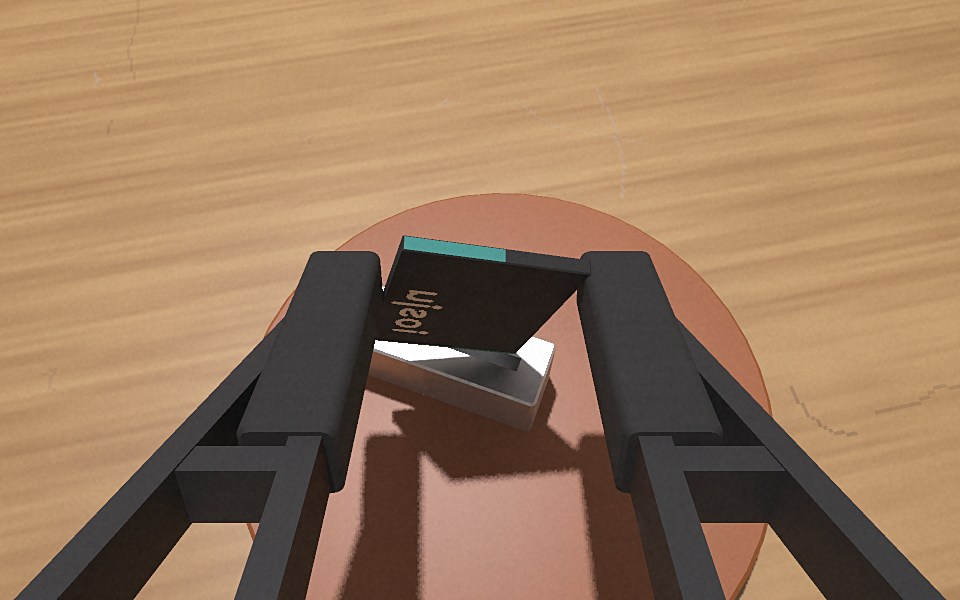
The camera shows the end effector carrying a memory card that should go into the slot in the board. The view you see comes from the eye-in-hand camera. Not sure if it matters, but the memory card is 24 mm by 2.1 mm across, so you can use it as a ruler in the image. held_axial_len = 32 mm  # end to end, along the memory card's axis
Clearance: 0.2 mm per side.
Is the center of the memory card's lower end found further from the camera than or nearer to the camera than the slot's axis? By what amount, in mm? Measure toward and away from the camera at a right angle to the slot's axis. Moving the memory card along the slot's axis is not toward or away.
Nearer, 2.3 mm
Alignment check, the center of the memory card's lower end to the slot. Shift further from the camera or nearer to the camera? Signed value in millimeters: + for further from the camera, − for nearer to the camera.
+2.3
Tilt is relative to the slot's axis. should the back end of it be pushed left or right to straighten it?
left
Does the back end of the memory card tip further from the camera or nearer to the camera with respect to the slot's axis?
Nearer
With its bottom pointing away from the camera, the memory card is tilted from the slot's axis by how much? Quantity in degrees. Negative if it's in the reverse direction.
+6
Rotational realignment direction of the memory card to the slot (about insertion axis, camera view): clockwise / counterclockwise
clockwise
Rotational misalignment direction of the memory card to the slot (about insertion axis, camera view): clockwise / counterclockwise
counterclockwise
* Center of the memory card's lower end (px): [444, 341]
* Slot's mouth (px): [451, 341]
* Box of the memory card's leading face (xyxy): [369, 327, 514, 354]
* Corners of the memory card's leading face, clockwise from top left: [370, 327], [514, 342], [514, 354], [369, 340]
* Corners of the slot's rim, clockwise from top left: [388, 313], [521, 358], [516, 371], [382, 325]
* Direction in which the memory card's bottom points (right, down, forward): [-0.26, 0.38, 0.89]
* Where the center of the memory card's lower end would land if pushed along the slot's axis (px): [445, 354]
